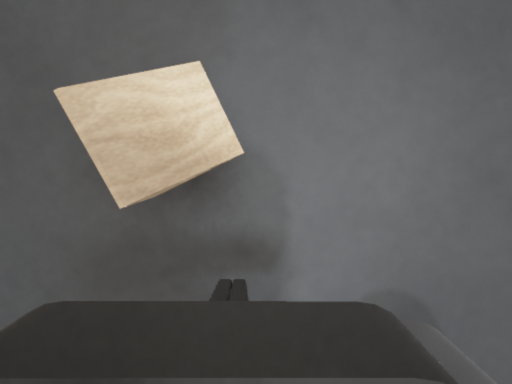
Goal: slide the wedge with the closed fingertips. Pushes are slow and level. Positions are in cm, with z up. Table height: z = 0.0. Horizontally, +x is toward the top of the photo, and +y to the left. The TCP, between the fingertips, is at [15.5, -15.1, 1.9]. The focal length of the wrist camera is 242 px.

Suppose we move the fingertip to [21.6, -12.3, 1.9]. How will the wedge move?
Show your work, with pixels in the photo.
The push goes from [232, 290] to [168, 166].
In the photo, it goes mostly up.
The center of mass is at [155, 135]. Projected to the push's height, it's at [148, 134].
The push's line passes through the center of mass.
Pushing up, through the center of mass, slides it with almost no turn.
Answer: It slides along with almost no turn.

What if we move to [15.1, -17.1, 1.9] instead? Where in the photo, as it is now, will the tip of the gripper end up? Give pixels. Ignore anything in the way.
[273, 298]

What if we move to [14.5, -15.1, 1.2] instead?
[233, 303]
